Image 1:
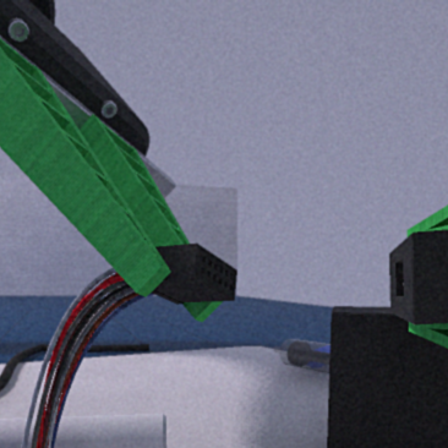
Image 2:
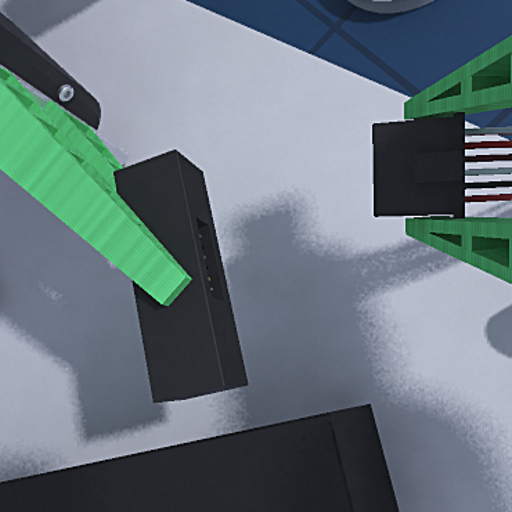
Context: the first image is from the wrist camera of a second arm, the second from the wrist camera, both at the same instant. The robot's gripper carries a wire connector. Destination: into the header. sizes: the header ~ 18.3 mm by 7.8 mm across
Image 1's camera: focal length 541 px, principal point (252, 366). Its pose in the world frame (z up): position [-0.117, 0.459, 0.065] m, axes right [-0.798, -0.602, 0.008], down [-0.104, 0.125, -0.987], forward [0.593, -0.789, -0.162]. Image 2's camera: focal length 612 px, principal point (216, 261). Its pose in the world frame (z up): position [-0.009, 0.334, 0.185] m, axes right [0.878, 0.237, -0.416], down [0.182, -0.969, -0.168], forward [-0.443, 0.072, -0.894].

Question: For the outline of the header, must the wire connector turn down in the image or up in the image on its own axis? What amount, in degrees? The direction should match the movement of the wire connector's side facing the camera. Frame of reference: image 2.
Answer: 16.2° up
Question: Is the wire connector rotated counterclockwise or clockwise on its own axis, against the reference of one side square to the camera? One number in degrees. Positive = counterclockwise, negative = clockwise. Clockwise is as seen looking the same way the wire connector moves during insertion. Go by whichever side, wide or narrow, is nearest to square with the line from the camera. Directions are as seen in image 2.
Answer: -1.4
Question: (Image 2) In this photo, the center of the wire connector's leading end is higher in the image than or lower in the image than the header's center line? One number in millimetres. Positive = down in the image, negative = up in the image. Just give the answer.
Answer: -8
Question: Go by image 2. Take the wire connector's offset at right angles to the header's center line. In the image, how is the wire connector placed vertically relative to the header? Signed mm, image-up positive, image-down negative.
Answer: +8 mm
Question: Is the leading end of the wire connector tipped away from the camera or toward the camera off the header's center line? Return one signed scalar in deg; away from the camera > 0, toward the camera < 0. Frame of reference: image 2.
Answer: 6.0
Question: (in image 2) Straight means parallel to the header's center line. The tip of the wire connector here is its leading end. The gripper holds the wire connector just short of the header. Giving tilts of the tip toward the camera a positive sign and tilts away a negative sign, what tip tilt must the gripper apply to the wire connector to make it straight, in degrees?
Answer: +6.0°
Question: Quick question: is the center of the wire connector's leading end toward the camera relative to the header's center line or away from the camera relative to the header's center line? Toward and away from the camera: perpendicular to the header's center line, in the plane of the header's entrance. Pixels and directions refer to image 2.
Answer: Toward
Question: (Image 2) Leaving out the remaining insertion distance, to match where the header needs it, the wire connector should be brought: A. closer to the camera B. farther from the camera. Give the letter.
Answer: B
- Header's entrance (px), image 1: (399, 278)
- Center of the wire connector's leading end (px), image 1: (218, 273)
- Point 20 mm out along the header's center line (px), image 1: (307, 284)
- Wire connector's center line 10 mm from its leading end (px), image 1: (179, 275)
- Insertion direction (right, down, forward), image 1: [0.98, -0.03, -0.18]
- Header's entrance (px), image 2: (210, 259)
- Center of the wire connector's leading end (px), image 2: (375, 171)
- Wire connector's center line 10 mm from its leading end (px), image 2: (428, 168)
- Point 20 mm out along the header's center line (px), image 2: (296, 234)
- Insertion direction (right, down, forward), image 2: [-0.92, 0.27, 0.30]
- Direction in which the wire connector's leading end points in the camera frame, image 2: [-0.93, 0.00, 0.37]
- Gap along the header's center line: 39 mm
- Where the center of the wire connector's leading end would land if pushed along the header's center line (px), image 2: (198, 226)
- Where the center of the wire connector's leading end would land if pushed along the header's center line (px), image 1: (402, 261)
